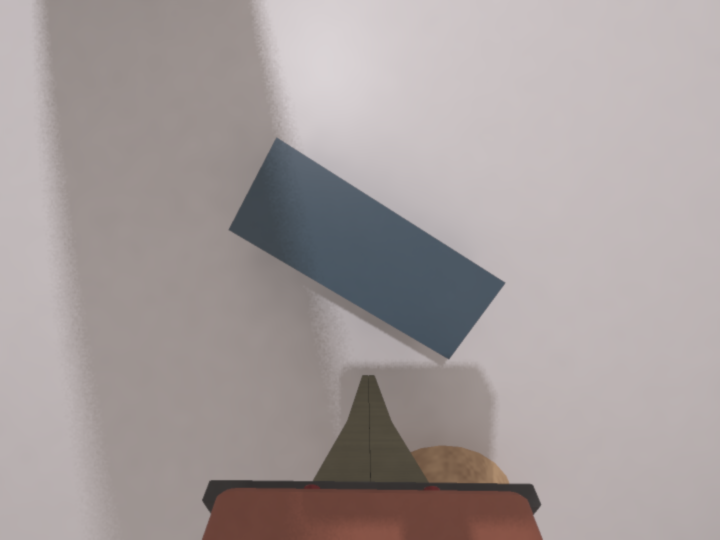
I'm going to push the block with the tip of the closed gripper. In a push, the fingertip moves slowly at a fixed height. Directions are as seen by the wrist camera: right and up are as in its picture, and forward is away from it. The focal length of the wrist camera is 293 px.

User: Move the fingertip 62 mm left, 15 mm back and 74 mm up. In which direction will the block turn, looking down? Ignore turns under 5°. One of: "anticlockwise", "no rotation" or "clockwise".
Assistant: no rotation

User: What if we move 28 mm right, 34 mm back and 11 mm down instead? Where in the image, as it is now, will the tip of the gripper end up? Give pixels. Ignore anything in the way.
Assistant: (454, 448)

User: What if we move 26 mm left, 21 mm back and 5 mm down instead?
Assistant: (299, 413)
